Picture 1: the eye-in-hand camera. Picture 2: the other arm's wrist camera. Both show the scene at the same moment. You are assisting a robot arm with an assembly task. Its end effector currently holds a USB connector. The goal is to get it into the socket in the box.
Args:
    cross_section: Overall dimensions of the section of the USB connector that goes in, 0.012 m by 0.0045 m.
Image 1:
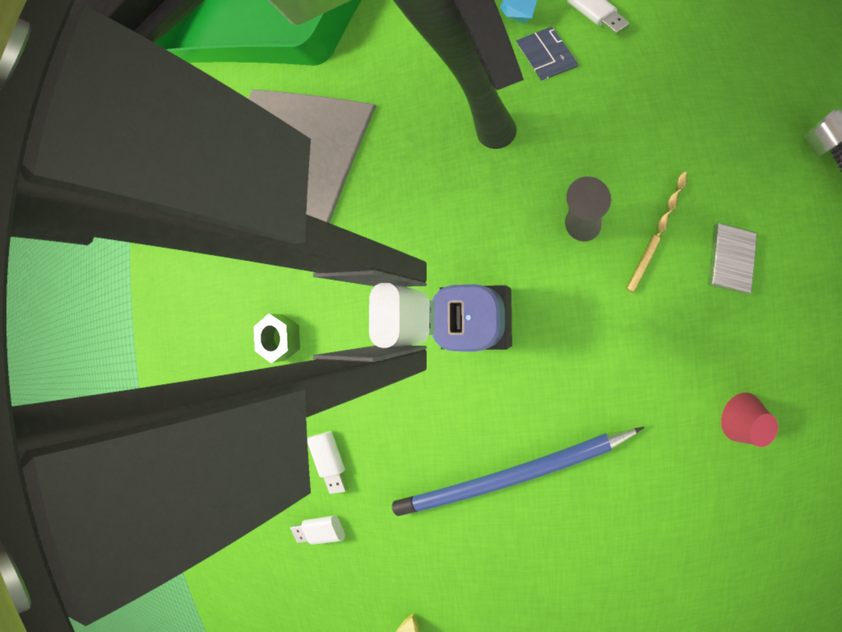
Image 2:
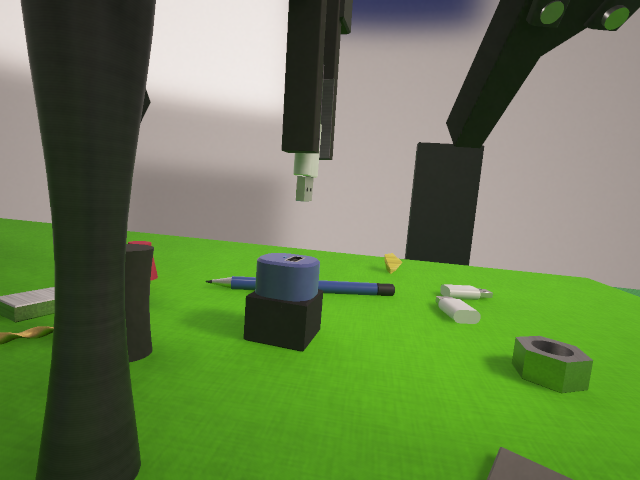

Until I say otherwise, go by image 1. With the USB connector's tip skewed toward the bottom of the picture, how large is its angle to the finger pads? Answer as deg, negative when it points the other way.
2
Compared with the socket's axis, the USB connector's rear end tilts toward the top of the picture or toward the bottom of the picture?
Up
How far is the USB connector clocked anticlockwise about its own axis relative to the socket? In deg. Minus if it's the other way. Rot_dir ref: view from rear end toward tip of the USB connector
-1
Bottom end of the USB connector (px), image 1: [428, 318]
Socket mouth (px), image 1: [455, 317]
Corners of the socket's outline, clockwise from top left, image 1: [449, 302], [461, 302], [462, 333], [450, 333]
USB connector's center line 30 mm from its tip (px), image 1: [394, 315]
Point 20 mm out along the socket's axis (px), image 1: [442, 318]
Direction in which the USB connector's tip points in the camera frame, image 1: [0.34, 0.03, 0.94]
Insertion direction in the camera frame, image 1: [0.33, 0.00, 0.94]
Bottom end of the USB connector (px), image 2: [303, 200]
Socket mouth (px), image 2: [295, 258]
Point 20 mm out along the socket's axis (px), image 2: [298, 219]
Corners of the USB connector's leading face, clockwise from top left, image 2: [295, 200], [303, 200], [311, 201], [304, 201]
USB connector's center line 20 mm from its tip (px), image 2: [306, 159]
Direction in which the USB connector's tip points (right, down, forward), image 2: [-0.08, 0.99, 0.14]
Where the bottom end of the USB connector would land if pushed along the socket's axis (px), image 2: [299, 259]
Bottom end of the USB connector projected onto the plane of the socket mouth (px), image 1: [450, 317]
